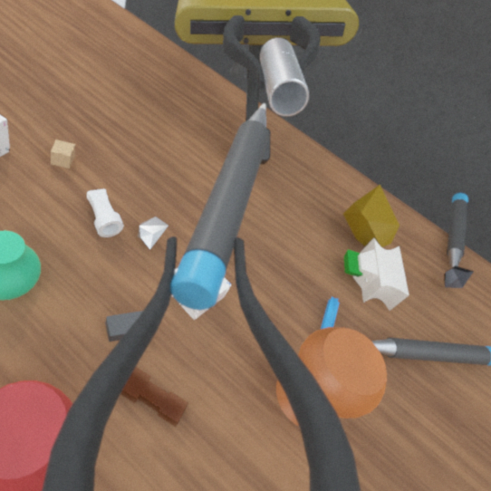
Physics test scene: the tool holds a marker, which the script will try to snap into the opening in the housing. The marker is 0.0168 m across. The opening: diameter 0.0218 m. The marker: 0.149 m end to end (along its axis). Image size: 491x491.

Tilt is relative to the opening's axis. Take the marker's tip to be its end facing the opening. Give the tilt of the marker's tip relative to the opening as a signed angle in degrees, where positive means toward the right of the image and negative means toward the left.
+14°
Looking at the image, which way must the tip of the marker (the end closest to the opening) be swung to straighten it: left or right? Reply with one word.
left
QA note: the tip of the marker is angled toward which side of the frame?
Right
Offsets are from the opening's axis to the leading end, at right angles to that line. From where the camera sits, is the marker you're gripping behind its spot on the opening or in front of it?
In front
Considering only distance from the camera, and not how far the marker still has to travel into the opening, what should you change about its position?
Move it farther from the camera
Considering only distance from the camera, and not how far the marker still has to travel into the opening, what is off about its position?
It is too close to the camera
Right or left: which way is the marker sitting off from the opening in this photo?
left
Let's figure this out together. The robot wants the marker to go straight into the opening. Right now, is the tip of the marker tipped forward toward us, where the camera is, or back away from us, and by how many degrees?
Back away from us, 6 degrees.
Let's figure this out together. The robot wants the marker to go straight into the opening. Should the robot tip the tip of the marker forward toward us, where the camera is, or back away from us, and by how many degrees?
Forward toward us, 6 degrees.
